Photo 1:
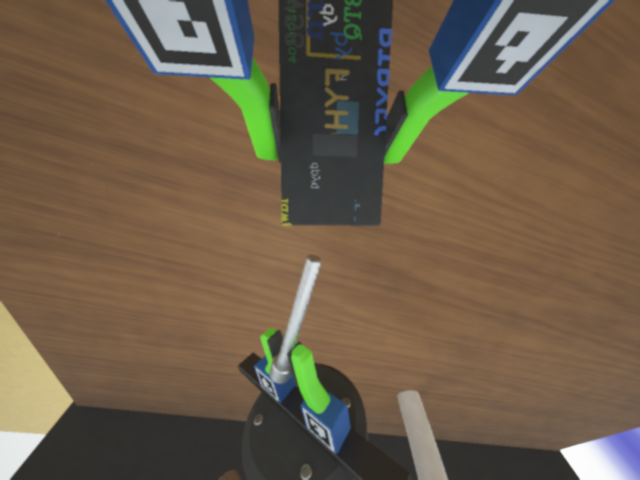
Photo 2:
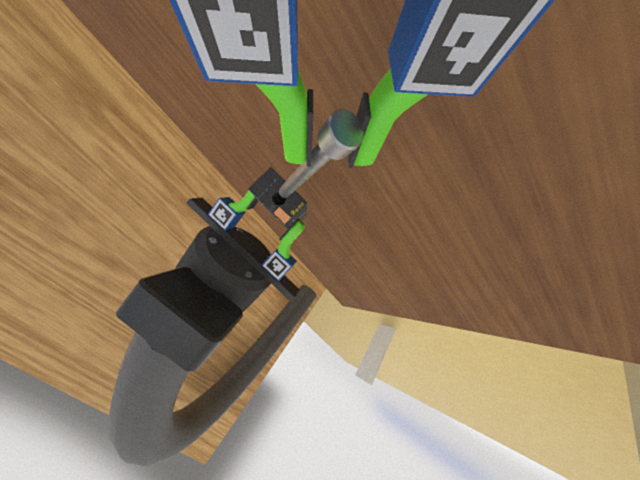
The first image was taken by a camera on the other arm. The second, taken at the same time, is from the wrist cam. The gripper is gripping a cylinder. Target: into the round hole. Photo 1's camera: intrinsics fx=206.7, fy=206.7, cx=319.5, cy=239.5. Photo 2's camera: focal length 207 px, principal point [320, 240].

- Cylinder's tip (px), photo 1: [314, 257]
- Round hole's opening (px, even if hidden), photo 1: [323, 223]
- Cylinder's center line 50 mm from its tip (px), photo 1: [285, 354]
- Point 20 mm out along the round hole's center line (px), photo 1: [322, 280]
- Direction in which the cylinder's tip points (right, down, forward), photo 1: [0.27, -0.90, -0.35]
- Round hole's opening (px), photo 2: [279, 198]
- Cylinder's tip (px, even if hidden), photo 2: [284, 192]
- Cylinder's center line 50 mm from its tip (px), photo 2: [326, 149]
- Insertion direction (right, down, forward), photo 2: [-0.08, 0.04, 1.00]
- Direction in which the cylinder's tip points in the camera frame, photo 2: [-0.41, 0.04, 0.91]
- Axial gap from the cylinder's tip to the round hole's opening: 13 mm
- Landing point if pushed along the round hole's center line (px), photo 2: [286, 198]
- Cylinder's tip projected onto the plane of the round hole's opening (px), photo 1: [314, 222]

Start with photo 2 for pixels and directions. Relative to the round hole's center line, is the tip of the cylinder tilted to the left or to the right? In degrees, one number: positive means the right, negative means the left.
-19

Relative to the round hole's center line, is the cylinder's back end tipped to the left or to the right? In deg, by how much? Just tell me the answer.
Right, 19°

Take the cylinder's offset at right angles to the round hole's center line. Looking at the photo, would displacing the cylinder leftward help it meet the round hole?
Yes

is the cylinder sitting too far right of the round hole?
yes
